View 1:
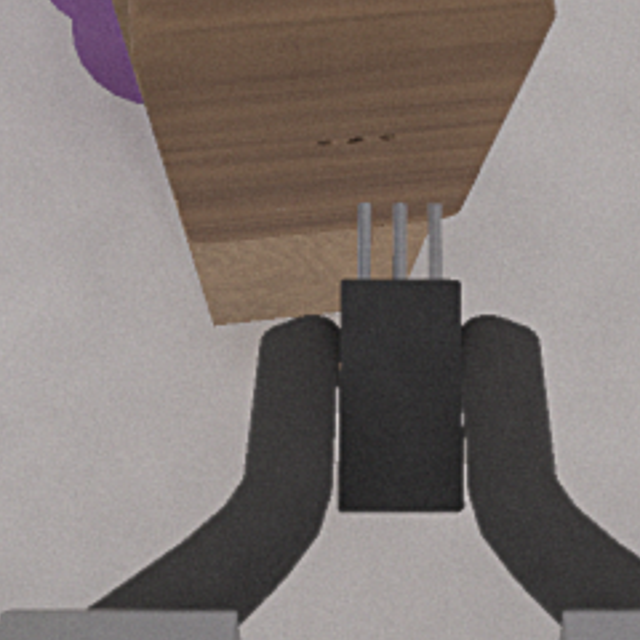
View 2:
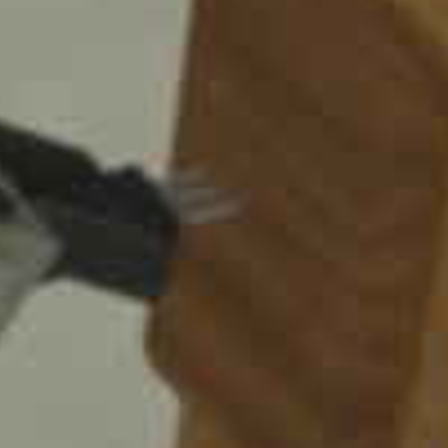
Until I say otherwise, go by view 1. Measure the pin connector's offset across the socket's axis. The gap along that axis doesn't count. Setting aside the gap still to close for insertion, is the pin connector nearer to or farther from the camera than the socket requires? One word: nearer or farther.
nearer
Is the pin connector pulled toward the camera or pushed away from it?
pulled
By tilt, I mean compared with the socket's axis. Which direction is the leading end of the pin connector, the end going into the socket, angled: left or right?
right
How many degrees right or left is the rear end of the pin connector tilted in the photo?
7° left.
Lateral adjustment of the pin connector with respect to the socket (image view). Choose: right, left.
Left
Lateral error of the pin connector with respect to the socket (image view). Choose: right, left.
Right
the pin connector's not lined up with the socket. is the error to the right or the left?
to the right
